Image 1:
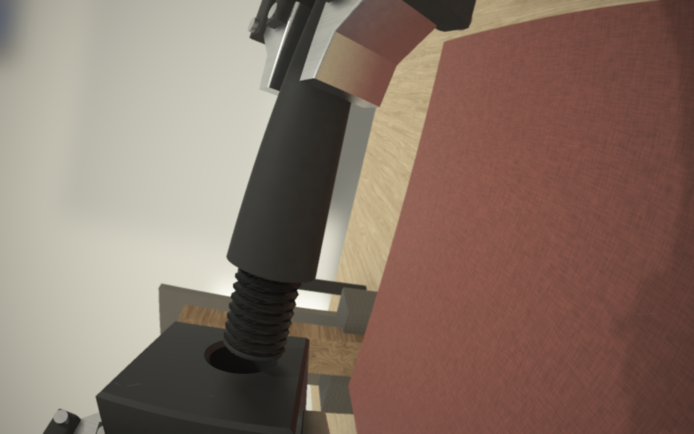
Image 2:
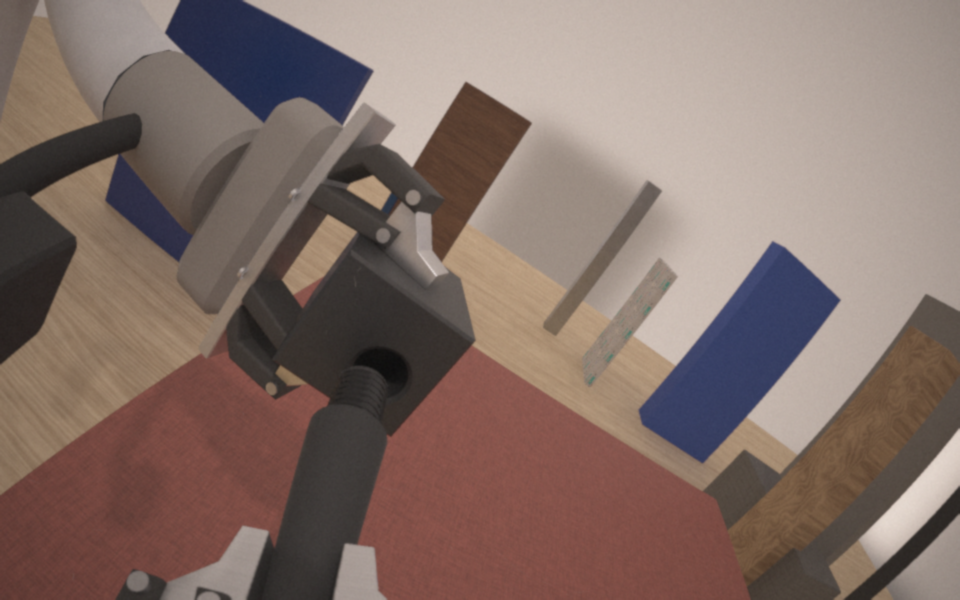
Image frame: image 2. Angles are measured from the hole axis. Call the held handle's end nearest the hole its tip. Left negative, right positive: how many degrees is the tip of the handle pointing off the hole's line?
4°
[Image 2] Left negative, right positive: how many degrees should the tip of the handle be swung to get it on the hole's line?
-4°
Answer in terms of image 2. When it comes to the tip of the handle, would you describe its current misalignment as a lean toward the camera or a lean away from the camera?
Toward
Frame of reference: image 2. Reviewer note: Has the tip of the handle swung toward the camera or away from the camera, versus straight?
The tip has swung 10° toward the camera.
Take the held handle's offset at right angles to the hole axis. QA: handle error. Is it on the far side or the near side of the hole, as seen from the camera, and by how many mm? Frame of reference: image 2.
Far side, 2.0 mm
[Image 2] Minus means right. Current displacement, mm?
4.5 mm
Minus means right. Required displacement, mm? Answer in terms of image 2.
-4.5 mm
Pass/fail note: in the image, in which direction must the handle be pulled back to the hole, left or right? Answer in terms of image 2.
Right
